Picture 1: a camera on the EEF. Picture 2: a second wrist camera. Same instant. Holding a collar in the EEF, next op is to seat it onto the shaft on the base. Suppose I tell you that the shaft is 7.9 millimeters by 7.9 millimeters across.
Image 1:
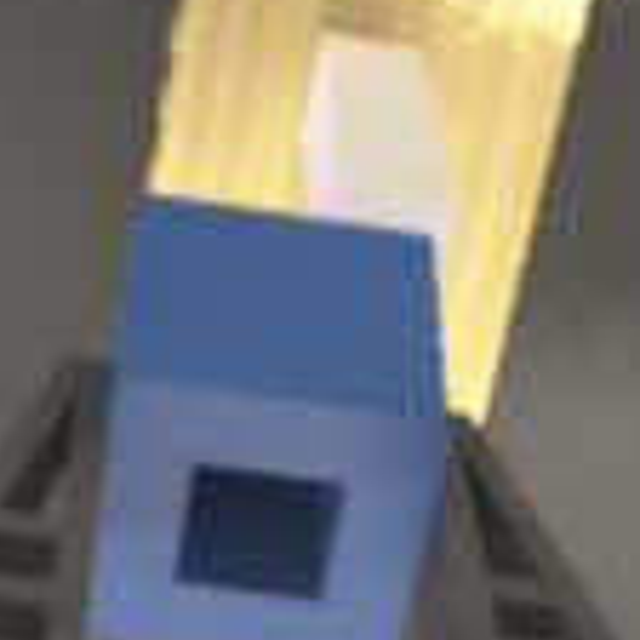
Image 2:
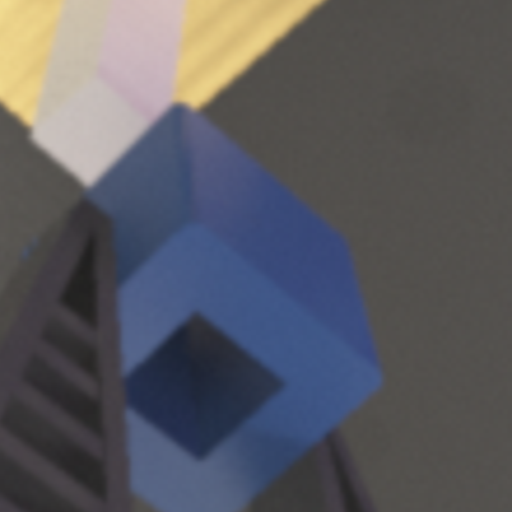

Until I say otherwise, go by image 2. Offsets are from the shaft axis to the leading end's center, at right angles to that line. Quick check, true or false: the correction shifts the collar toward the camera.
True
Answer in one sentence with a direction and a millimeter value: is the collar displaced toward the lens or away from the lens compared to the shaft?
It is displaced 2.5 mm away from the lens.
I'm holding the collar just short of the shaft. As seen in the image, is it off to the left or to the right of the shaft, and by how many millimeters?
To the right, 8.0 mm
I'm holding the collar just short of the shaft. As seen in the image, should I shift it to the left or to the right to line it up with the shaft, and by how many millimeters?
To the left, 8.0 mm
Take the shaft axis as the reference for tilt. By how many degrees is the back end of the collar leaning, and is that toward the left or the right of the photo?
5°, toward the right.
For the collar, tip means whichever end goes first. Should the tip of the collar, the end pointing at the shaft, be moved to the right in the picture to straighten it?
Yes
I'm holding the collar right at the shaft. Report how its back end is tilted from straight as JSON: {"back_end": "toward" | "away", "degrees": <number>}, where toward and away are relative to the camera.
{"back_end": "toward", "degrees": 7}
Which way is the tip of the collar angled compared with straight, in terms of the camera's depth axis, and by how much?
Away from the camera, 7°
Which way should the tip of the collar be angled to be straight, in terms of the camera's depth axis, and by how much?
Toward the camera, 7°
